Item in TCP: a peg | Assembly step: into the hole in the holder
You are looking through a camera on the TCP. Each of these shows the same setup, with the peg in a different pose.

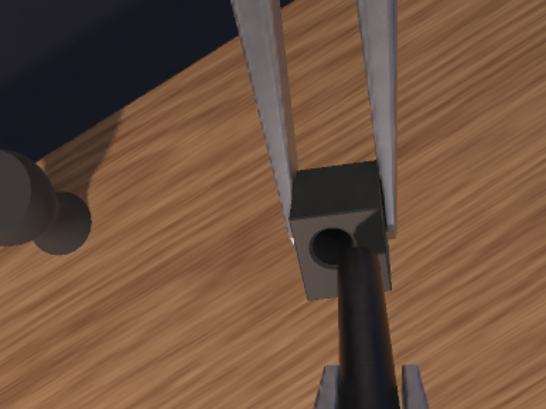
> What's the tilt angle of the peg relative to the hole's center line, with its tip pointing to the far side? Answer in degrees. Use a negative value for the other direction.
5
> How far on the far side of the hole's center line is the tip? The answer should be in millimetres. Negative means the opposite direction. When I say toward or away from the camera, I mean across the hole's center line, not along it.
-0.8
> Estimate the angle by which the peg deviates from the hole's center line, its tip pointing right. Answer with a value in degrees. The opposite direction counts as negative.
-2
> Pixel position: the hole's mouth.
[333, 248]

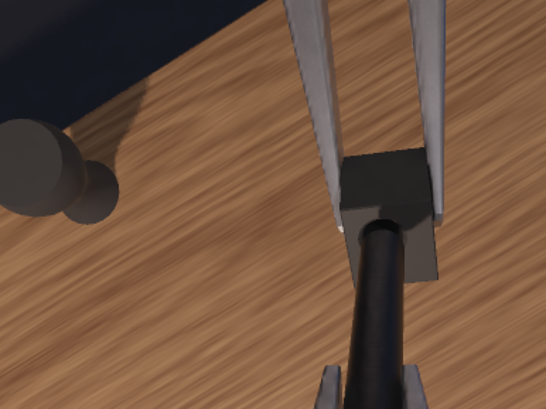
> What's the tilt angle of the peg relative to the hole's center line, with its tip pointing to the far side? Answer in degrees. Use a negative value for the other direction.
3
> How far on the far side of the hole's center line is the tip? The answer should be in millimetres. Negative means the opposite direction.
-4.7
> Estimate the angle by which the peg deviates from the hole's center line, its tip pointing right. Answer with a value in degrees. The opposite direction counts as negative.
2
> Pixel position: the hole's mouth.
[382, 238]

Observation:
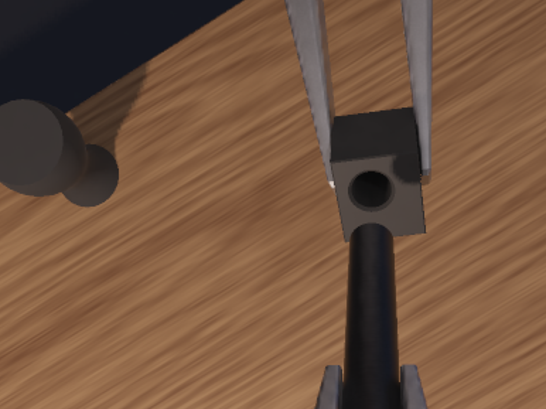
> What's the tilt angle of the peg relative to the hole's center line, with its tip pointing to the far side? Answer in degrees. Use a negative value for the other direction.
0
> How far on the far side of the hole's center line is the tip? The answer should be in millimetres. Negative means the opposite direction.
0.0
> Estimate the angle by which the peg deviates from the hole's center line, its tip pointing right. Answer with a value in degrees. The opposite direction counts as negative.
0
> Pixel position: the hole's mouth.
[371, 191]

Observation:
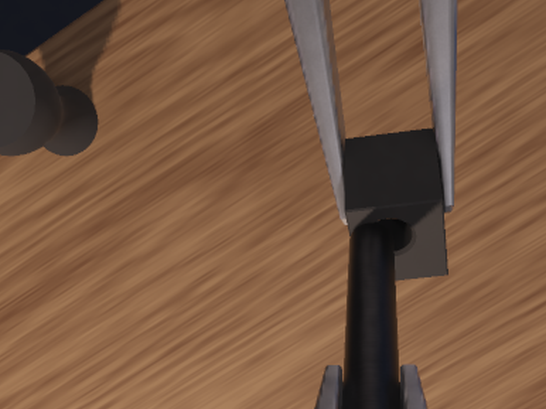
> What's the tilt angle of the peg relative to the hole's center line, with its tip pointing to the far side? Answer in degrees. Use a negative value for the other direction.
10
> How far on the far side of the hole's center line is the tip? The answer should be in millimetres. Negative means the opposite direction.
-0.6
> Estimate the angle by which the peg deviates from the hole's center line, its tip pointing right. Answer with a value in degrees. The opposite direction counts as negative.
1
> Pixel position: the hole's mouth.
[390, 237]

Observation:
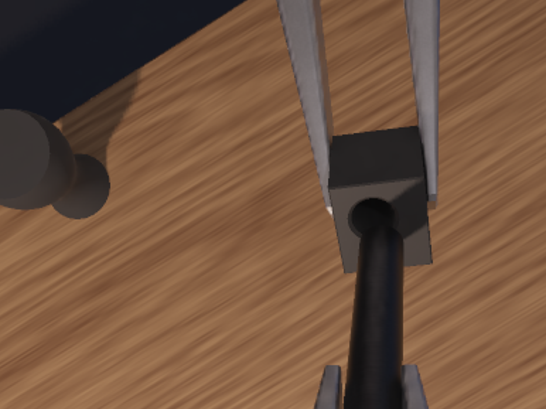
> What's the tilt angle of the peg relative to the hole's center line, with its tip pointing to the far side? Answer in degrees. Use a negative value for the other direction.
1
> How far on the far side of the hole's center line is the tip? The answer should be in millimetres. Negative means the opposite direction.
3.7
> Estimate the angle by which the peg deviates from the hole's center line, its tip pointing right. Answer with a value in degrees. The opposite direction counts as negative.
2
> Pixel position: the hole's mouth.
[373, 219]

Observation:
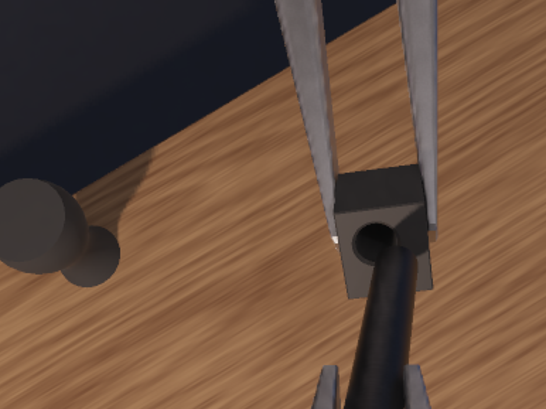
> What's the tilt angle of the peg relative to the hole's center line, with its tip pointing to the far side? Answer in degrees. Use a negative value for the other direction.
0
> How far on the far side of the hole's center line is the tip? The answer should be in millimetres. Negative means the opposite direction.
1.5
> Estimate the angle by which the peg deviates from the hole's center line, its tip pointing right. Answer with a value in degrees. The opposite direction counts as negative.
6
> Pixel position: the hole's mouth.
[376, 244]

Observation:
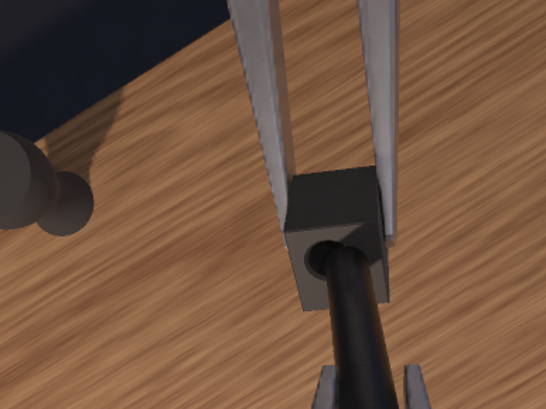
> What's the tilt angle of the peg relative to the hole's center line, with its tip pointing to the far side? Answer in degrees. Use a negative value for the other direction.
8
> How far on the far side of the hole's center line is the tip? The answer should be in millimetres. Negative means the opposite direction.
-1.3
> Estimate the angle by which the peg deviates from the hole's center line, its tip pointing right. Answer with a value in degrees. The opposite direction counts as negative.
-5
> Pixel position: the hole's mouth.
[329, 261]

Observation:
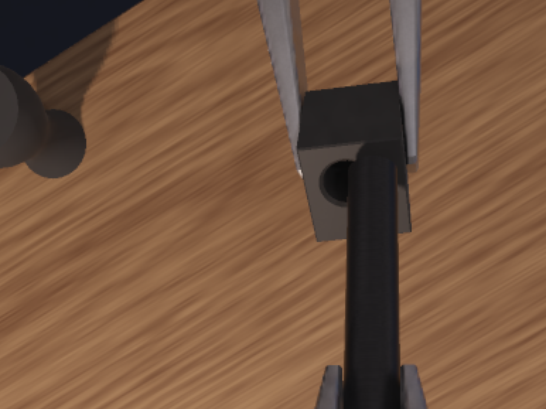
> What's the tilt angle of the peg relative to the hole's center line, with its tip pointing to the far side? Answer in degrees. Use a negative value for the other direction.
-22
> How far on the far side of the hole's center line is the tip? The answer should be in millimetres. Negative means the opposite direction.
-6.3
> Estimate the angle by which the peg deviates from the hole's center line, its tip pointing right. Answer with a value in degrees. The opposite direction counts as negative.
0
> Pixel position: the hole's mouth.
[346, 183]
